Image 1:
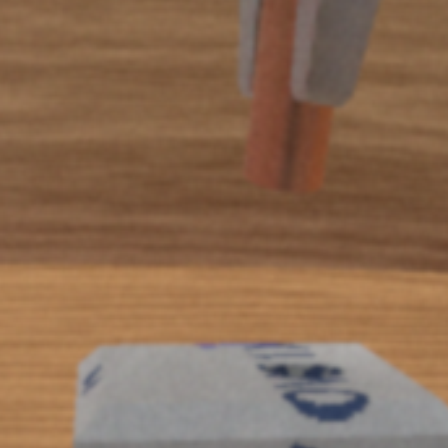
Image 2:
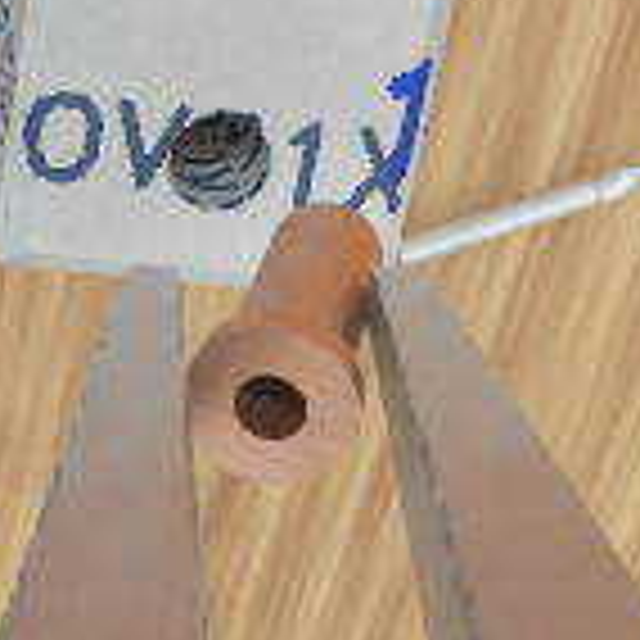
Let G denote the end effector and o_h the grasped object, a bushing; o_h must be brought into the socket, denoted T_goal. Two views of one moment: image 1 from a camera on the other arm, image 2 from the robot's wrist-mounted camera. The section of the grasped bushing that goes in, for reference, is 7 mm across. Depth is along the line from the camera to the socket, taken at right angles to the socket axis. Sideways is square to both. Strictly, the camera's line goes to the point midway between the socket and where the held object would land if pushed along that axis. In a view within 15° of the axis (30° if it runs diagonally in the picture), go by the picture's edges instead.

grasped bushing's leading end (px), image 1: x=283, y=177
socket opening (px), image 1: x=304, y=368
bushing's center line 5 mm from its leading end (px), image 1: x=290, y=123
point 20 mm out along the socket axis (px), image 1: x=308, y=132
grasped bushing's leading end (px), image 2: x=327, y=254
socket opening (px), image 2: x=220, y=165
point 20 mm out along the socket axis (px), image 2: x=271, y=298
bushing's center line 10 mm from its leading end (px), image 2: x=298, y=331
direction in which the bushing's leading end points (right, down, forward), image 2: [0.30, -0.35, 0.89]
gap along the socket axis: 16 mm
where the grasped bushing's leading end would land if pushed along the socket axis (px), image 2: x=279, y=152
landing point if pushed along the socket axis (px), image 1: x=280, y=359
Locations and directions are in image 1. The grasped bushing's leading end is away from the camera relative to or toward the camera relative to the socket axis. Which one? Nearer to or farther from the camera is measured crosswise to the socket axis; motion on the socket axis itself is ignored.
away
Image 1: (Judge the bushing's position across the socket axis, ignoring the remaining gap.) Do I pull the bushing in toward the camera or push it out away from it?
Pull it in toward the camera, 4 mm.
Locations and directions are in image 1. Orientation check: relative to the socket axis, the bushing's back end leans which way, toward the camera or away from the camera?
toward
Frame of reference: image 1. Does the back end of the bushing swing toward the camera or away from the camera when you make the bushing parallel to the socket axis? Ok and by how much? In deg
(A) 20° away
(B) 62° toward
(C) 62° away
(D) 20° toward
A
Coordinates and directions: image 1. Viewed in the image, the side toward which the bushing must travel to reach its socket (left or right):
Right
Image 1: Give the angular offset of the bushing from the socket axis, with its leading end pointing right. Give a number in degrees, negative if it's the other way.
-7
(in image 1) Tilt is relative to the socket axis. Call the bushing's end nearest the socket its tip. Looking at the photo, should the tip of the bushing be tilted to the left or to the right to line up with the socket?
To the right.
